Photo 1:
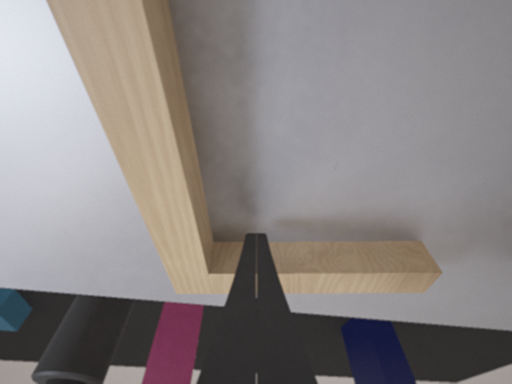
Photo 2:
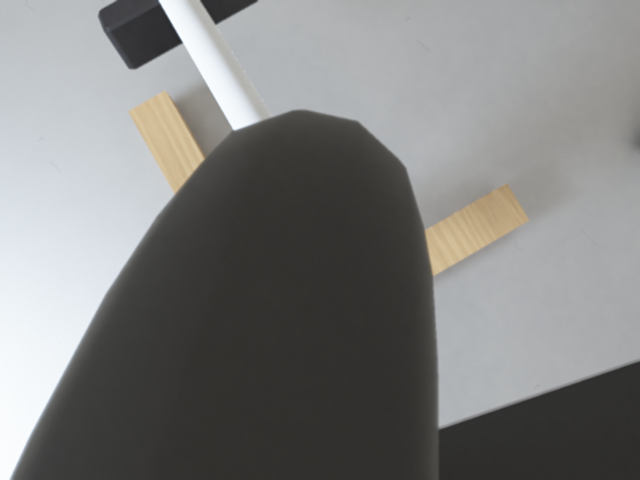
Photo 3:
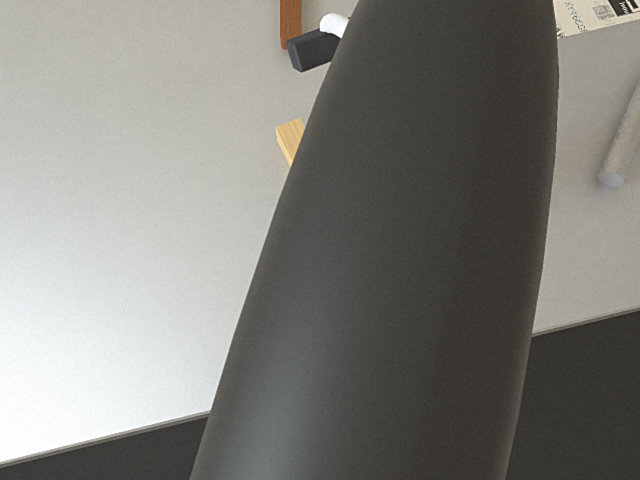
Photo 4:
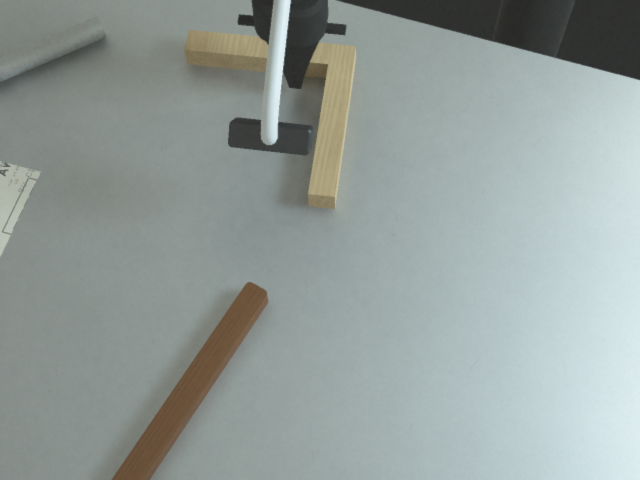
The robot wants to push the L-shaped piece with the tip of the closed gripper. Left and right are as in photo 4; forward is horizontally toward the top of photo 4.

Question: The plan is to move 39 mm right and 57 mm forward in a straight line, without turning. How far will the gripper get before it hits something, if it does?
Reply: About 19 mm
